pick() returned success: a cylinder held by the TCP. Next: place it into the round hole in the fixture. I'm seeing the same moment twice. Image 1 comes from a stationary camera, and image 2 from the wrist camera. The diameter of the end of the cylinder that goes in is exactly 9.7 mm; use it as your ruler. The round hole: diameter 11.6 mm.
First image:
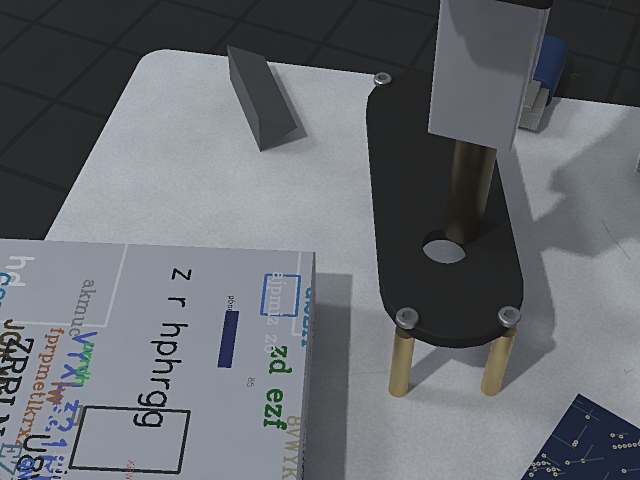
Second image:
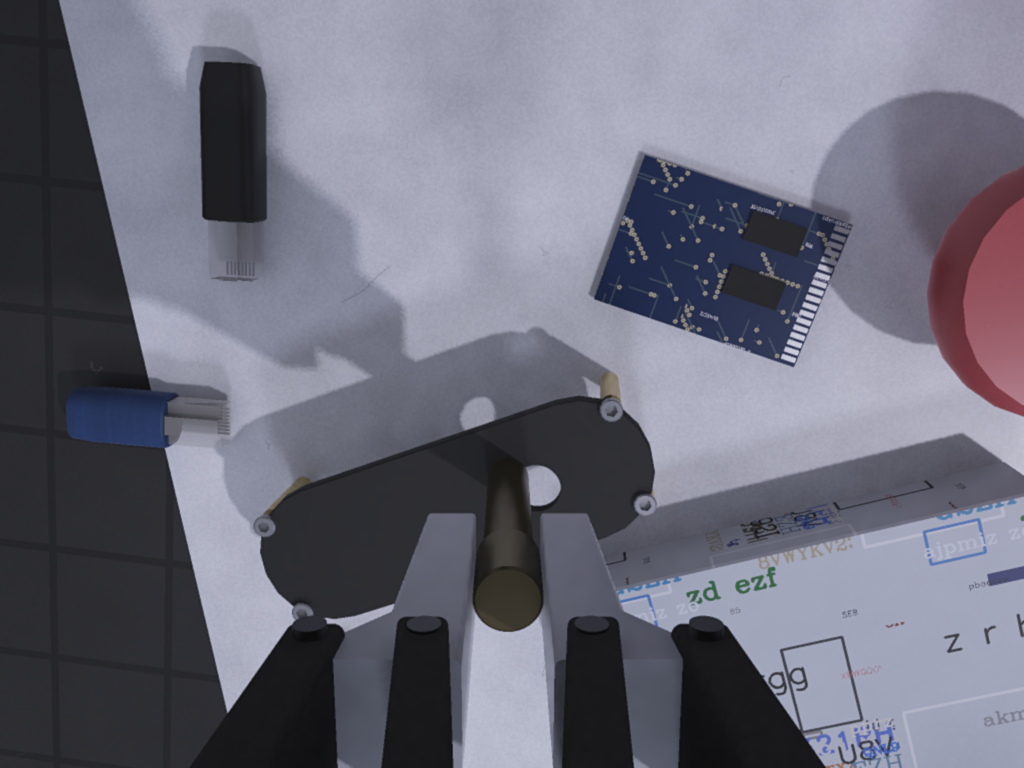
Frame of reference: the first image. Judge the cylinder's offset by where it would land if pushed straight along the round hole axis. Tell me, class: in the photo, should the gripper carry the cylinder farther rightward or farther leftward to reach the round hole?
It should carry it farther leftward.
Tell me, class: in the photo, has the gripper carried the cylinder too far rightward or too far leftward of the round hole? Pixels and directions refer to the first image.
It has carried it too far rightward.
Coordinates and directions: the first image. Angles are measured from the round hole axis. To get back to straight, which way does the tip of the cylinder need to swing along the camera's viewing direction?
Toward the camera
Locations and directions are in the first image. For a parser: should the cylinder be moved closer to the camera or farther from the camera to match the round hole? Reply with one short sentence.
It should be moved closer to the camera.
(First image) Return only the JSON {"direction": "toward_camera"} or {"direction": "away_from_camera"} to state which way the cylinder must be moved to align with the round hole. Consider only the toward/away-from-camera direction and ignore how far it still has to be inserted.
{"direction": "toward_camera"}
